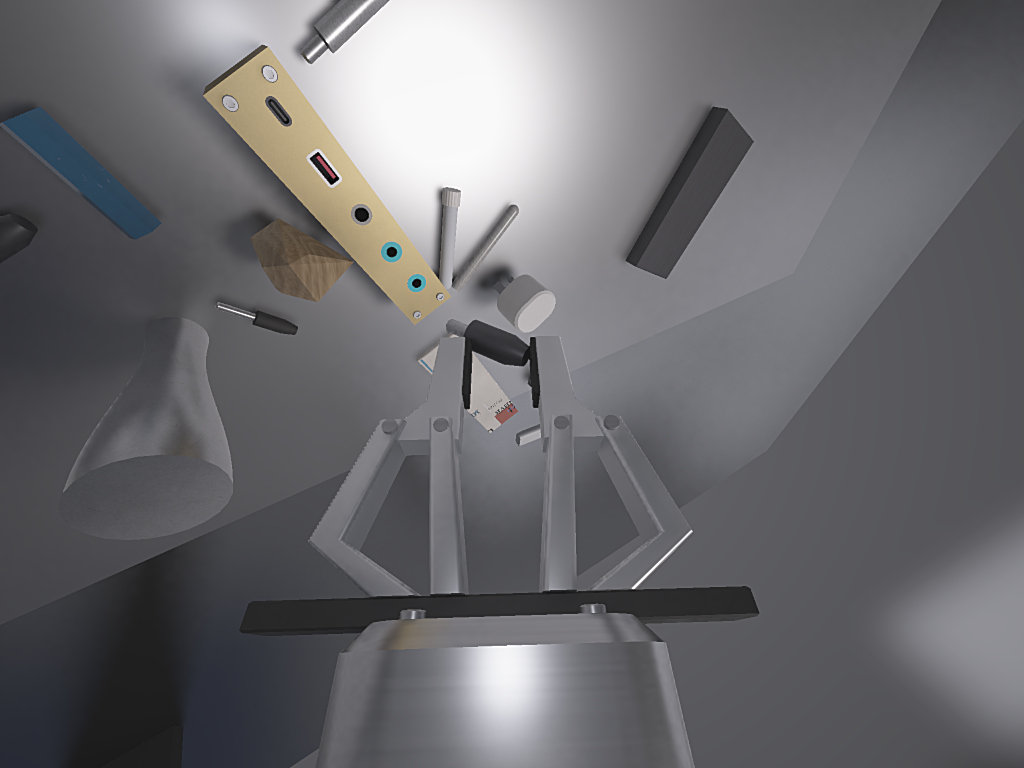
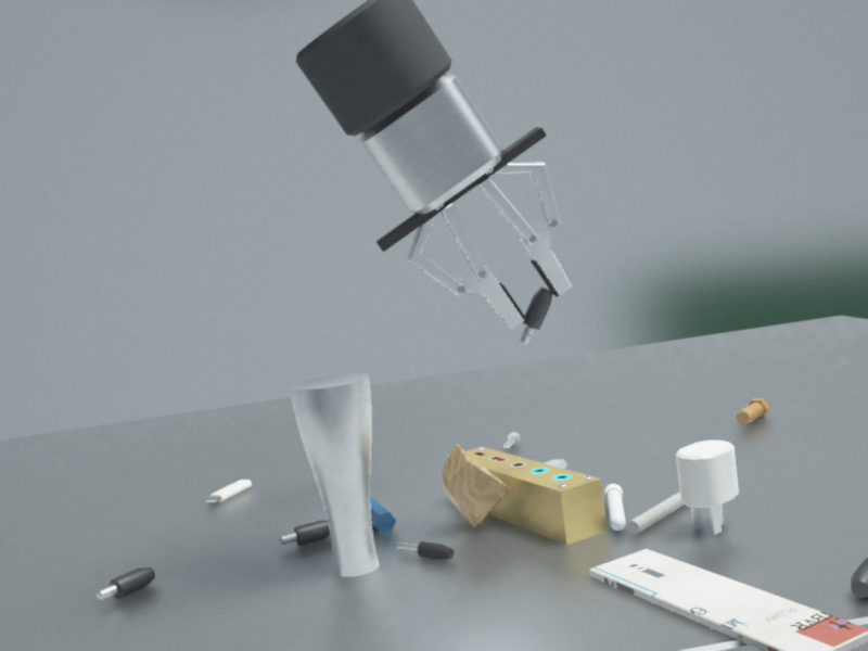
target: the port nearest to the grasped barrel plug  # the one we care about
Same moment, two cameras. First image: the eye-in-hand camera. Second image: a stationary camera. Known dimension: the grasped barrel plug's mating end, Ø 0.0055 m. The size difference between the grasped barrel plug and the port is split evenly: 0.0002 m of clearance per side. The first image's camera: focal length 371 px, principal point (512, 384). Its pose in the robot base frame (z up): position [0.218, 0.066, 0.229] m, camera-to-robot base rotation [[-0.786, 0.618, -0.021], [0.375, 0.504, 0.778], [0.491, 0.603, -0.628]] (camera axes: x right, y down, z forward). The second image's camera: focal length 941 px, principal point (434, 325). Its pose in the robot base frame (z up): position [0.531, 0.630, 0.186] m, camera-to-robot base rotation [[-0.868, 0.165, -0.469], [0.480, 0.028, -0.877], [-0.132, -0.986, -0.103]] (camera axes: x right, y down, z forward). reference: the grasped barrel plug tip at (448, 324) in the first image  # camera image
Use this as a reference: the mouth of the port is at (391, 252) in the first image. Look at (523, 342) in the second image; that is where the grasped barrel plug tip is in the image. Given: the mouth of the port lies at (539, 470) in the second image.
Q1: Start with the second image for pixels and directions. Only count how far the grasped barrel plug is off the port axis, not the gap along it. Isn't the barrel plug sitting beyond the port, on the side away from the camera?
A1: Yes
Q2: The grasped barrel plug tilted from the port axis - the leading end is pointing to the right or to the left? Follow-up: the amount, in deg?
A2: 31° left
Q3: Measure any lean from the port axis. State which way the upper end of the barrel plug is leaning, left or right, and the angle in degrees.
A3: Right, 31 degrees
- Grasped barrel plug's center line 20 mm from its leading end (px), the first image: (491, 342)
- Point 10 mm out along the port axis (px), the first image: (397, 259)
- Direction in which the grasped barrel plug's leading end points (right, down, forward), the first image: [-0.86, -0.39, 0.32]
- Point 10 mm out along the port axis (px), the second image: (537, 454)
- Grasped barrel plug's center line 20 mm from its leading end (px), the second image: (536, 312)
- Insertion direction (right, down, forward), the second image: [0.13, 0.99, 0.10]
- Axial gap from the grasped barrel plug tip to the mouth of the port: 79.2 mm
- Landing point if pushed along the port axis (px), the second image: (539, 470)
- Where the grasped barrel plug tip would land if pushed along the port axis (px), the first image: (391, 249)
